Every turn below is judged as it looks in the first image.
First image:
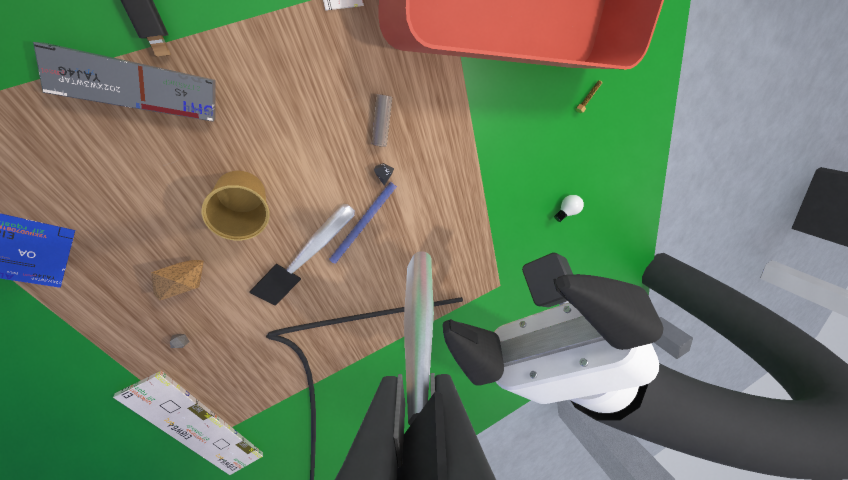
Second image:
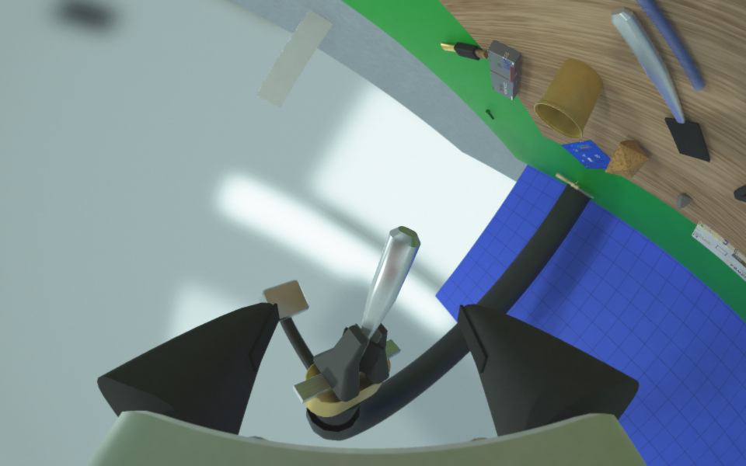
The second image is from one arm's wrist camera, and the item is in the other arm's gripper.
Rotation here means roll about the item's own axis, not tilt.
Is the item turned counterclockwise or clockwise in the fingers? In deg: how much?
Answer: 27 degrees clockwise
